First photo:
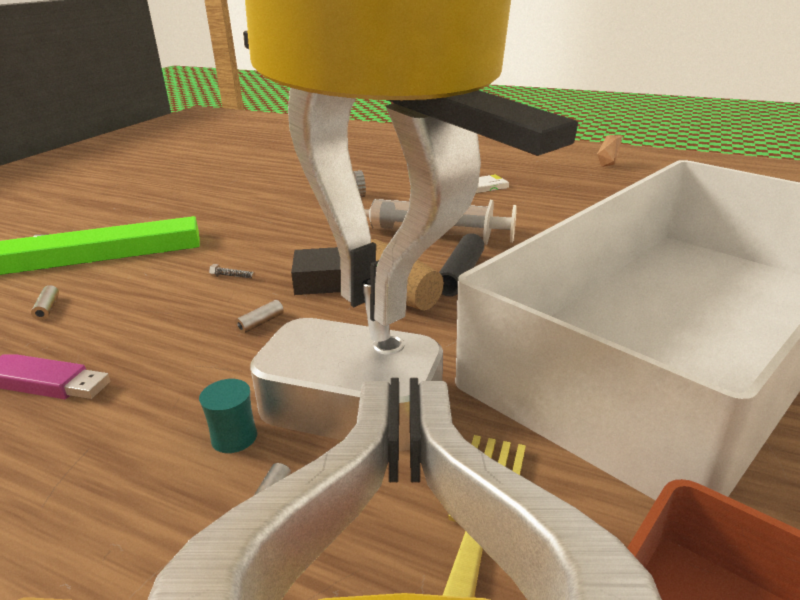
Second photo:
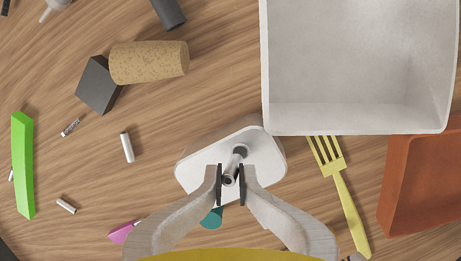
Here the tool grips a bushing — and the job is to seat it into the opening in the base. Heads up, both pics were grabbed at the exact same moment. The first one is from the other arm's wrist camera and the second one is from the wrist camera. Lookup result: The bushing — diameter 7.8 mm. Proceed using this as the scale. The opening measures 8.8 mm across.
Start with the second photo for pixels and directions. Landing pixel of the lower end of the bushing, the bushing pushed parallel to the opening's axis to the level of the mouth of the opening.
[237, 156]
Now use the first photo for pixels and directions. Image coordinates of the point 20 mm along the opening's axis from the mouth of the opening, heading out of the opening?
[386, 297]
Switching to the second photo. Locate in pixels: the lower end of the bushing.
[236, 159]
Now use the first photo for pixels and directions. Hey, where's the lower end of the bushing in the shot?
[380, 336]
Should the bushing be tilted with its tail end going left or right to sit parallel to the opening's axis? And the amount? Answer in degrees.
Right, 5°
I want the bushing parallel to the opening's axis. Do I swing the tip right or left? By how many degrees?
Left, 5°
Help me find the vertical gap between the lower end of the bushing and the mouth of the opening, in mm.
3 mm
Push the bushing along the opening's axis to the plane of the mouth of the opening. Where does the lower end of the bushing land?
[380, 343]
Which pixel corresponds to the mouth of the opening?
[388, 342]
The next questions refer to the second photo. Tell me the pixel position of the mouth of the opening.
[240, 153]
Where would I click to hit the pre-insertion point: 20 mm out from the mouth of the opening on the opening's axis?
[237, 170]
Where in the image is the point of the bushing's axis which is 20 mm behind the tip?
[229, 177]
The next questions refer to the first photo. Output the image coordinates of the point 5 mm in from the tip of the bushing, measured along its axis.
[378, 324]
